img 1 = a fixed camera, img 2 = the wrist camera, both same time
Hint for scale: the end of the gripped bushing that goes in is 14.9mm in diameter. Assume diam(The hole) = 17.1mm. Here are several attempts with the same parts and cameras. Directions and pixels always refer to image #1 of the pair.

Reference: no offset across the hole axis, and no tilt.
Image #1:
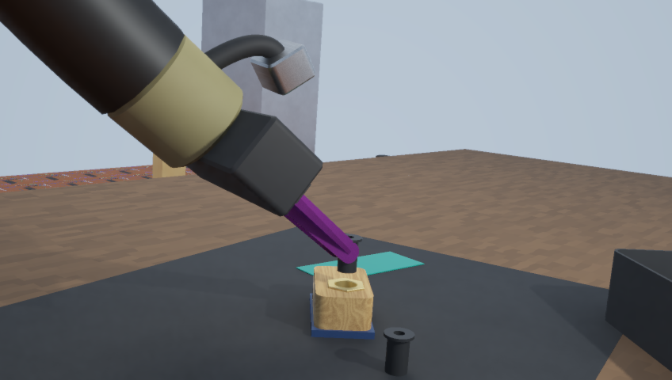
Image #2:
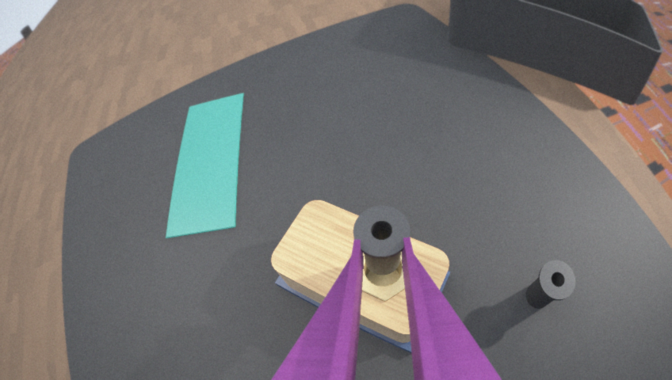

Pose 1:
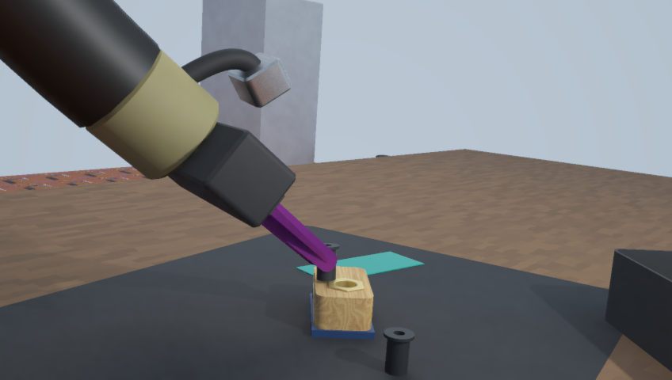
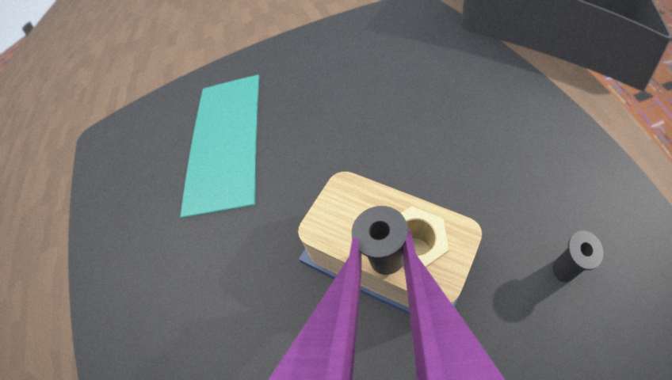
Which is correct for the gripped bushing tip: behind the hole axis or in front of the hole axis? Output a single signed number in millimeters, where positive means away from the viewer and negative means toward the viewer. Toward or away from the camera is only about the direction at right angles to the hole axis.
6
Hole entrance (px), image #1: (345, 283)
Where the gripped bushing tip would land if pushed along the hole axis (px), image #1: (326, 280)
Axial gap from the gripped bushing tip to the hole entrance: 1 mm

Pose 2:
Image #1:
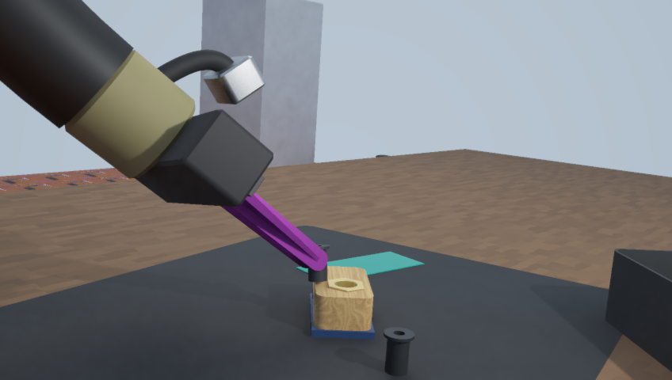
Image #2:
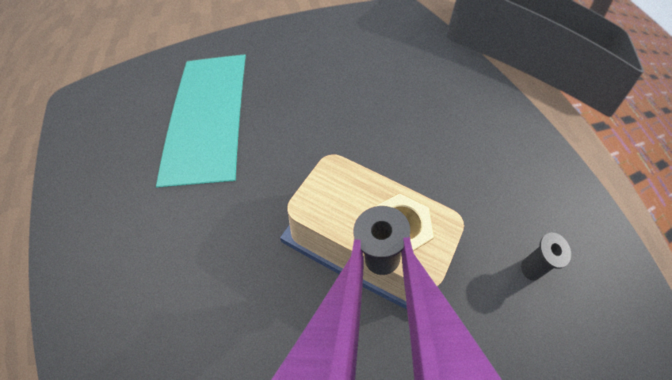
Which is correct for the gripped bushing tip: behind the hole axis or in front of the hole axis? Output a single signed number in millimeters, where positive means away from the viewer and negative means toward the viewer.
-1
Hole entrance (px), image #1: (345, 283)
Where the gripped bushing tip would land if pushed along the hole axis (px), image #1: (317, 282)
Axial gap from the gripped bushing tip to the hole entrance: 1 mm

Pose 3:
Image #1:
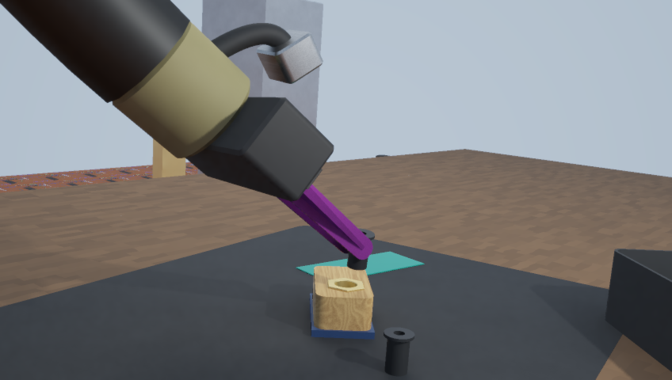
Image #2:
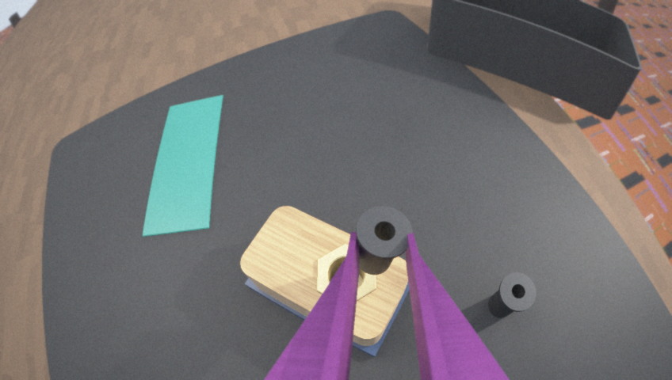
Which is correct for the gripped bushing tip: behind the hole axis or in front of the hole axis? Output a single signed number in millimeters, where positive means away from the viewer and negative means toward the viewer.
-10
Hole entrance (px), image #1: (345, 283)
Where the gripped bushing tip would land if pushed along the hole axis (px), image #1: (355, 288)
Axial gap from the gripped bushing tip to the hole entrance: 17 mm

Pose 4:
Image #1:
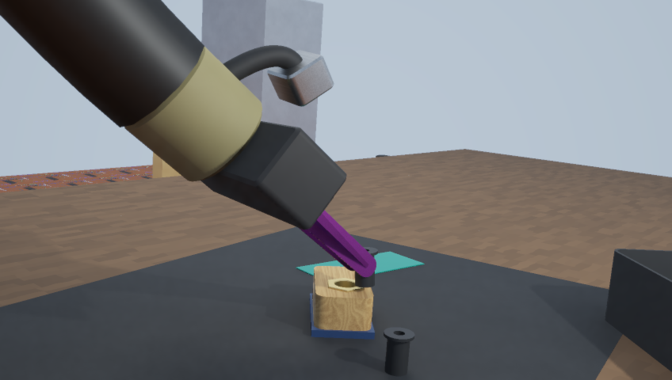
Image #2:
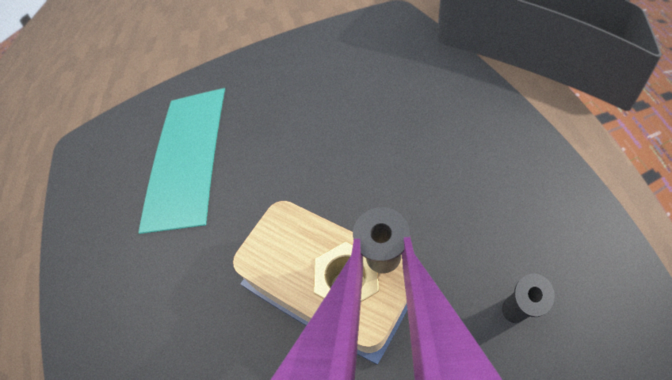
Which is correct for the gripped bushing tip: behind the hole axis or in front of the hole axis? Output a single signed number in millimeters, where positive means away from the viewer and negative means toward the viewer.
-10
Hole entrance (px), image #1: (345, 283)
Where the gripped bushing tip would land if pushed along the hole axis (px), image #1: (364, 289)
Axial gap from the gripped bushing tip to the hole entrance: 4 mm
